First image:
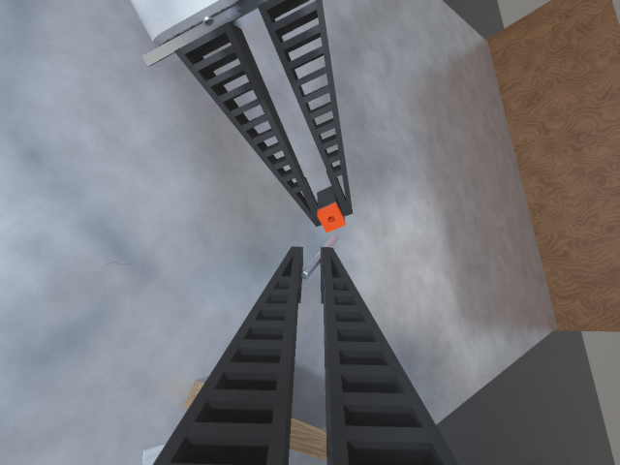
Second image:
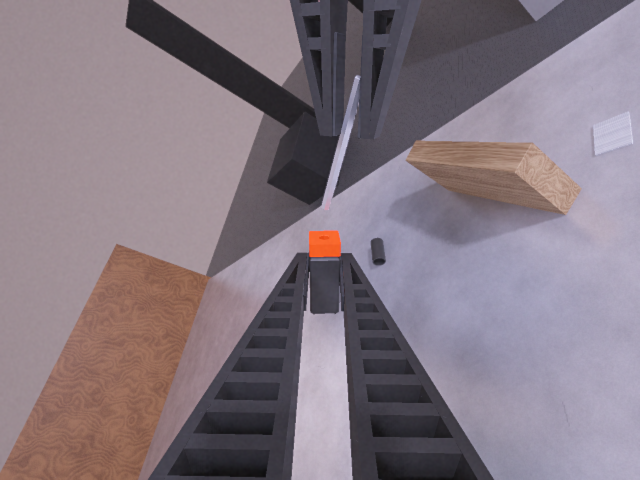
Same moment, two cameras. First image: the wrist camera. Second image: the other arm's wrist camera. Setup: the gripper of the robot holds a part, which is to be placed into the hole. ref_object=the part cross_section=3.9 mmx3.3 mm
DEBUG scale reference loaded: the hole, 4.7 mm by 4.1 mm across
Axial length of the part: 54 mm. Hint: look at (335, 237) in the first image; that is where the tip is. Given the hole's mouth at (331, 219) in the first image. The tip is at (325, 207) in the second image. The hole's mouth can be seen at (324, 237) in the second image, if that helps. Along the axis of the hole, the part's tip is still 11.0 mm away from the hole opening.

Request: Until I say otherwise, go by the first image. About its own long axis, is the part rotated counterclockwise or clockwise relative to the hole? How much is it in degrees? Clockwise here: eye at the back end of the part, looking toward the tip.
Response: Unclear from this view: somewhere between 52 degrees clockwise and 11 degrees clockwise. A closer look or another angle would help.

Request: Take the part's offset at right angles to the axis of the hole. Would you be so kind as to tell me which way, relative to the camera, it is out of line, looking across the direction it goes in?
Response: Away from the camera

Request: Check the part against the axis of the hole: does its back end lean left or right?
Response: Left

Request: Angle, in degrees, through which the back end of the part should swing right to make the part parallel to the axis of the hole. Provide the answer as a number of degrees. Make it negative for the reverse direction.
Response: +16

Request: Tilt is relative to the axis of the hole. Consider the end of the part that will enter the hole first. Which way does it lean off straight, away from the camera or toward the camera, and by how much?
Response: Away from the camera, 14°

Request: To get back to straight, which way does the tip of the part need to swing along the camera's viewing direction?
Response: Toward the camera

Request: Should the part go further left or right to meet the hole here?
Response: left

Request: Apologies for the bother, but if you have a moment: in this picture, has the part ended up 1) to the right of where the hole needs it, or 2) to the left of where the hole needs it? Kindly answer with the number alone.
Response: 1

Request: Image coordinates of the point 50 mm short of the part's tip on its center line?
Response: (307, 272)

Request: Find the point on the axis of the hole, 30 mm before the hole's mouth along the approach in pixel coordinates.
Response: (333, 246)

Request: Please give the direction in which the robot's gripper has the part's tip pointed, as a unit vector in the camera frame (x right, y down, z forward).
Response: [0.32, -0.29, 0.90]

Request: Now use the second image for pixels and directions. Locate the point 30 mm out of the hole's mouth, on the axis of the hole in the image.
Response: (324, 167)

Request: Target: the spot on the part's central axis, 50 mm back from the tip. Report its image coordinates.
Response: (357, 90)

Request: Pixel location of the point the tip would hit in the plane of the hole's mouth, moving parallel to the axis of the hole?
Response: (325, 231)

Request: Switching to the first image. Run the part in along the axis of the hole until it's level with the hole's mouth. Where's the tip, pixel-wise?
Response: (334, 228)
